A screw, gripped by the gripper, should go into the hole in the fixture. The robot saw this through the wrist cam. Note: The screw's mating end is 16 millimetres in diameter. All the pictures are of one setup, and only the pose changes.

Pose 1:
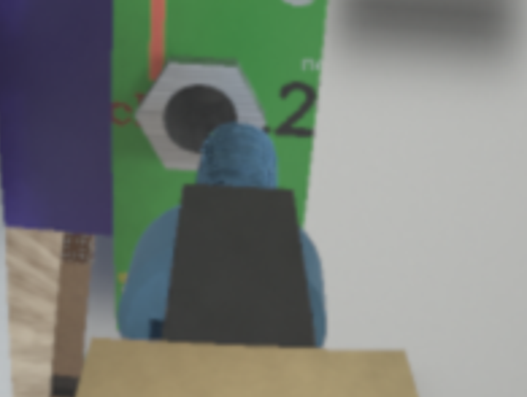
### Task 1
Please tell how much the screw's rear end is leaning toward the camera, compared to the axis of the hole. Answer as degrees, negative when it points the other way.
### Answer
-1.1
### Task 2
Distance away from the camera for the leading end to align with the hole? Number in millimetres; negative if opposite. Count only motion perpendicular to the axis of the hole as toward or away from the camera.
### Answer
-2.4
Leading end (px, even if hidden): (238, 154)
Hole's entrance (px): (200, 119)
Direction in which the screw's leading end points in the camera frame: [0.05, -0.38, 0.92]

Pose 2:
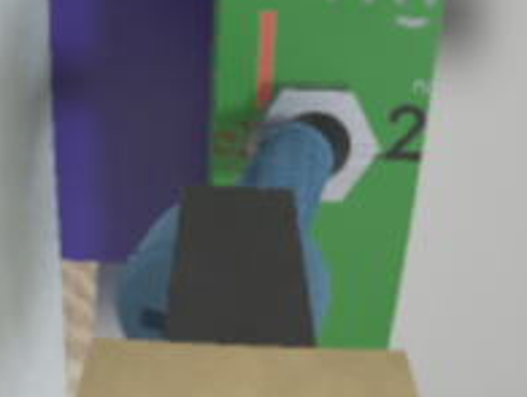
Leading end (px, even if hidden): (296, 156)
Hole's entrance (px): (312, 148)
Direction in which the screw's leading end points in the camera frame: [0.28, -0.38, 0.88]

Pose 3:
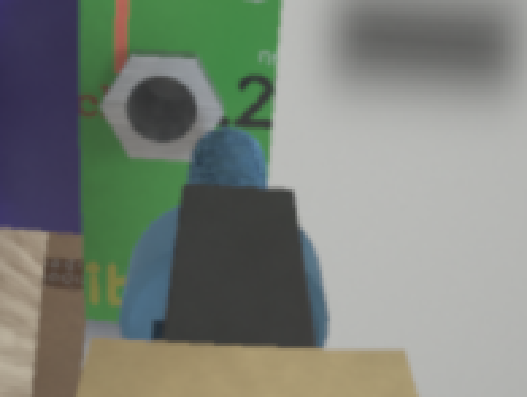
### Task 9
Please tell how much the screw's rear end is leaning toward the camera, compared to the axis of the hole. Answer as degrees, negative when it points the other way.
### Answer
-1.8
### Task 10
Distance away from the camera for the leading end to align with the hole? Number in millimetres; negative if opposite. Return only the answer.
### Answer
-1.3
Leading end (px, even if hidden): (227, 160)
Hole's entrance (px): (161, 109)
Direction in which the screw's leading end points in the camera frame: [0.00, -0.36, 0.93]

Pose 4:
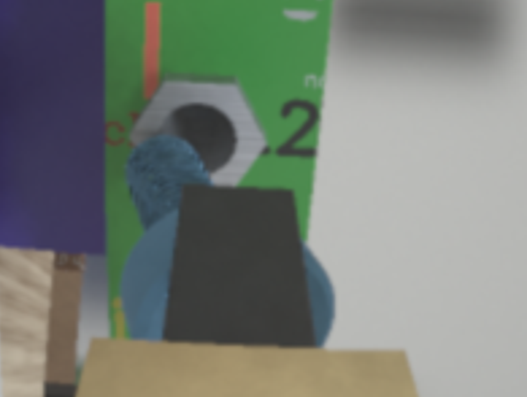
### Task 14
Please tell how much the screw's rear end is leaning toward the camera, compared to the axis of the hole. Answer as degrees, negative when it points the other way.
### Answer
3.8
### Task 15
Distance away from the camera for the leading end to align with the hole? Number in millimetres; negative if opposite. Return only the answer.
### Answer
-5.8
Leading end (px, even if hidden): (161, 168)
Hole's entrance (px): (197, 140)
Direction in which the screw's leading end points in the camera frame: [-0.27, -0.33, 0.90]

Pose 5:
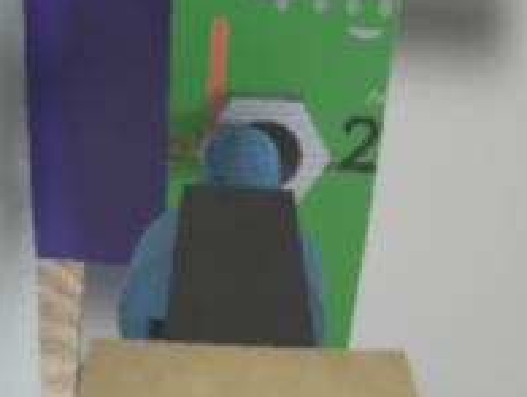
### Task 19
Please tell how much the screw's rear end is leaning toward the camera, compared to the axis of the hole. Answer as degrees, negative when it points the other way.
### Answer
0.0
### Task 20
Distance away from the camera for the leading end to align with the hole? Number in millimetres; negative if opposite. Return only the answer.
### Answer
0.6
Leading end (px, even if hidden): (242, 159)
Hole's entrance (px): (262, 156)
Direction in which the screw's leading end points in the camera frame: [0.06, -0.36, 0.93]

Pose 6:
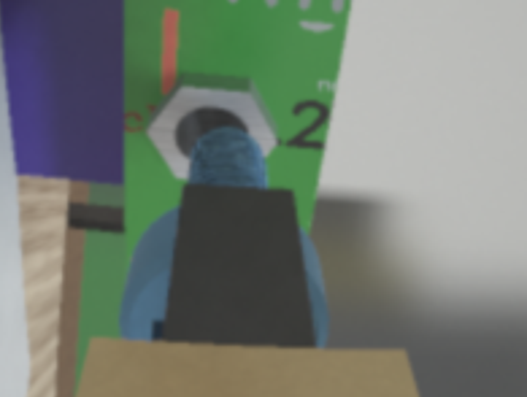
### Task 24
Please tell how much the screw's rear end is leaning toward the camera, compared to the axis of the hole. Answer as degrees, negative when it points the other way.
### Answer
13.9
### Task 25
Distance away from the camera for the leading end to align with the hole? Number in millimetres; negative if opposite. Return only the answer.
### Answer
1.8
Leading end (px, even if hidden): (227, 160)
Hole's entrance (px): (211, 137)
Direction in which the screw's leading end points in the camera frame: [0.00, -0.36, 0.93]

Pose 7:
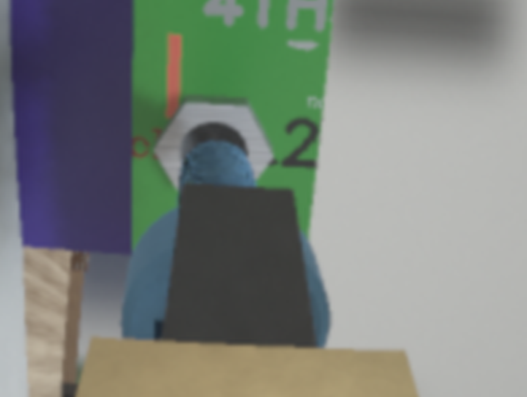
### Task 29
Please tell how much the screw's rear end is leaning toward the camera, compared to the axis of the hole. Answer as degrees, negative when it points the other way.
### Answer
3.6
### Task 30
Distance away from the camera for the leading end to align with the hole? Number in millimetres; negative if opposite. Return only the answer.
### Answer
6.0
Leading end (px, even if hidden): (215, 174)
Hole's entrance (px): (213, 153)
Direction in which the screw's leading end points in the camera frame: [-0.05, -0.30, 0.95]

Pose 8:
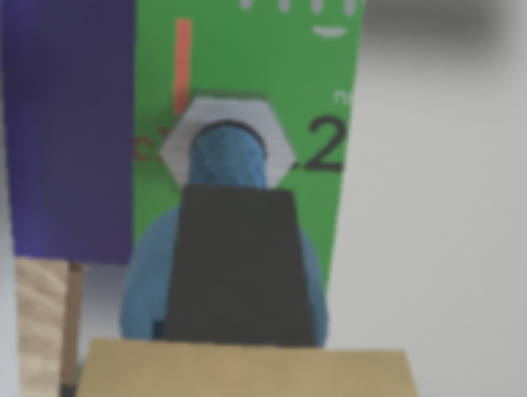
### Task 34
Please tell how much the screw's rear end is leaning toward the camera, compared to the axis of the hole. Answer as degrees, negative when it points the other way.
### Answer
0.0
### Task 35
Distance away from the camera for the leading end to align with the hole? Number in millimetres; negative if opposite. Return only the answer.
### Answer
0.0
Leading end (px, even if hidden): (227, 160)
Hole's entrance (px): (227, 155)
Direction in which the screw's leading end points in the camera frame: [0.00, -0.36, 0.93]
